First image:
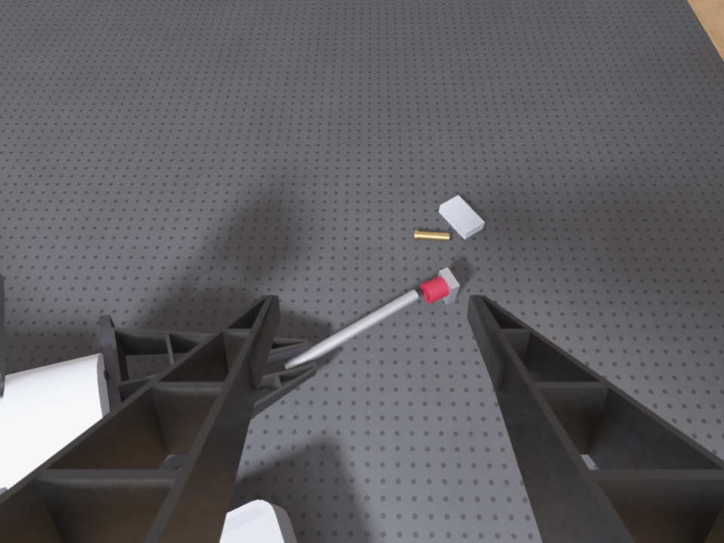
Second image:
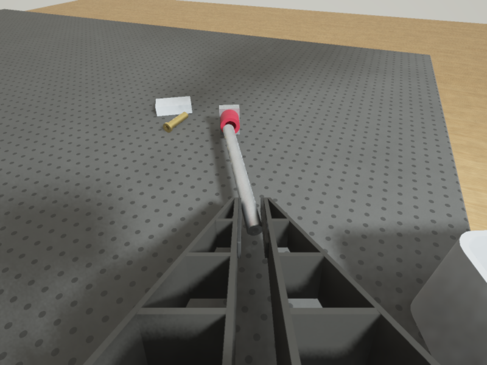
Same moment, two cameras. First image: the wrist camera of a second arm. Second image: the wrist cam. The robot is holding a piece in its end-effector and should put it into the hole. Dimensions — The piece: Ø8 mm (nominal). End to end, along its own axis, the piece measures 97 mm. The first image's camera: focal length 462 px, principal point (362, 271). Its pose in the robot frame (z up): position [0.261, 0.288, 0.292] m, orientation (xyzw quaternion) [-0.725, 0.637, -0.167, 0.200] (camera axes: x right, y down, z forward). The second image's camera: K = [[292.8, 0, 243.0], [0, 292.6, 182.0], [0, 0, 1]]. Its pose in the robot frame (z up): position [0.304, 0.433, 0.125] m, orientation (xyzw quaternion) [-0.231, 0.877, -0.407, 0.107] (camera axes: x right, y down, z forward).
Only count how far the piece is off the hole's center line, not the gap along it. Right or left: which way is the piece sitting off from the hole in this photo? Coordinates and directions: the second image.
left
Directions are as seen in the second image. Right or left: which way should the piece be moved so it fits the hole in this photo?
right
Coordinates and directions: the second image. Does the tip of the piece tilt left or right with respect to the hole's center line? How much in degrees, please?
6° left
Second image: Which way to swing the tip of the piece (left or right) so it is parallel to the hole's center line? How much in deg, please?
6° right
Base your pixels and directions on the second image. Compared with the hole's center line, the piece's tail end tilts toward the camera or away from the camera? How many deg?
0°
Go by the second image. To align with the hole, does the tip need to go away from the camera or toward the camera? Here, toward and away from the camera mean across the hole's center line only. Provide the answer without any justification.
away
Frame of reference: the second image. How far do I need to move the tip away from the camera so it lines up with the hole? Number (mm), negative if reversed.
2.0
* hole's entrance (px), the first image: (425, 293)
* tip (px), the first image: (415, 294)
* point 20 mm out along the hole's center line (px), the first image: (399, 305)
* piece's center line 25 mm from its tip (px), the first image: (384, 312)
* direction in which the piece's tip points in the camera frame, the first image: [0.85, -0.46, 0.25]
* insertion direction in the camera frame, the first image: [0.90, -0.38, 0.21]
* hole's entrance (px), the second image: (230, 126)
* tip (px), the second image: (228, 129)
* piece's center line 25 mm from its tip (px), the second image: (233, 148)
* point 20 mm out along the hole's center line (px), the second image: (231, 141)
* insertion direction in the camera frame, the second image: [-0.07, -0.64, 0.76]
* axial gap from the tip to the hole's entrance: 7.1 mm
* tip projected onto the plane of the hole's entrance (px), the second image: (228, 124)
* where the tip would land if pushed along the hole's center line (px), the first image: (424, 290)
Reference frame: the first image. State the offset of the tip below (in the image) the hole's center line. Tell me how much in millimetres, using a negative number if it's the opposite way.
-2.2
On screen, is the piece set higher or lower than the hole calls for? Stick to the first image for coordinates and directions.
higher
